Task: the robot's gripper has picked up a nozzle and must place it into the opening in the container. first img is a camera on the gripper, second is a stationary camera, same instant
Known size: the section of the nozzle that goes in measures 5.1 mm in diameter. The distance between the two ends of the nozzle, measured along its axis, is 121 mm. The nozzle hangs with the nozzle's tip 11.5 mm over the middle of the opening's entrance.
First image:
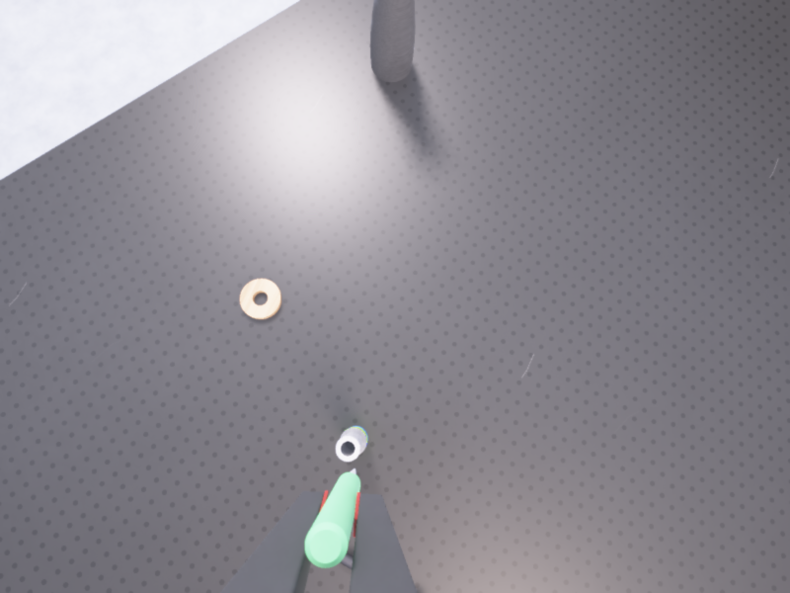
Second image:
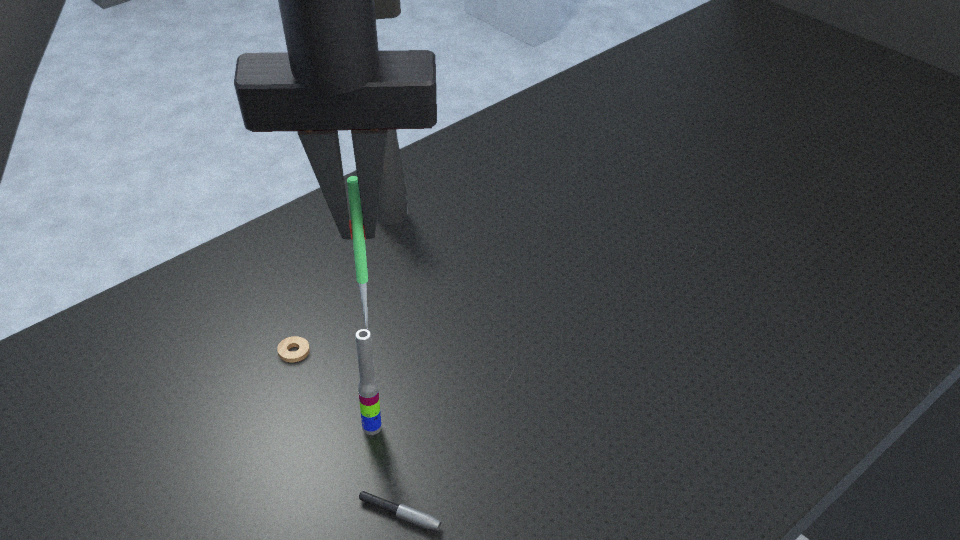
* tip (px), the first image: [354, 470]
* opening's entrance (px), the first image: [347, 448]
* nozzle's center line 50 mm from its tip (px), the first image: [347, 487]
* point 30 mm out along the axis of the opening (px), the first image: [343, 454]
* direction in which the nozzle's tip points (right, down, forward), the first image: [-0.04, 0.22, 0.98]
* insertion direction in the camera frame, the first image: [-0.04, 0.22, 0.98]
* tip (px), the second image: [366, 329]
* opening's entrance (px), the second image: [363, 334]
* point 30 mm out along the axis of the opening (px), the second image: [359, 301]
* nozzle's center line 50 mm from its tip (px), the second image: [361, 271]
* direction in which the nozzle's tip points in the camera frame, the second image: [-0.01, 0.76, 0.65]
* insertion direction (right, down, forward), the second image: [-0.01, 0.76, 0.65]
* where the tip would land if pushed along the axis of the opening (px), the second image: [368, 341]
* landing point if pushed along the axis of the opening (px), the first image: [355, 467]

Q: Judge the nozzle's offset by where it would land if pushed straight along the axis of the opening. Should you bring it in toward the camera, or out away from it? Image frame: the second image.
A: Out away from it

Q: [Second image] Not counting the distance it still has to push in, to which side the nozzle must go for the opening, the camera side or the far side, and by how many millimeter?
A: To the far side, 7.6 mm.

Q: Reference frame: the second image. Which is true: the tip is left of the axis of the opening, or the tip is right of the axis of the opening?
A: right

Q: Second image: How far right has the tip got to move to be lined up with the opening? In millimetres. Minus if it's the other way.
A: -2.9

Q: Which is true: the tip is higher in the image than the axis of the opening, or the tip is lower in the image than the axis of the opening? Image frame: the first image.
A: lower

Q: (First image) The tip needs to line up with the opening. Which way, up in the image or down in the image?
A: up
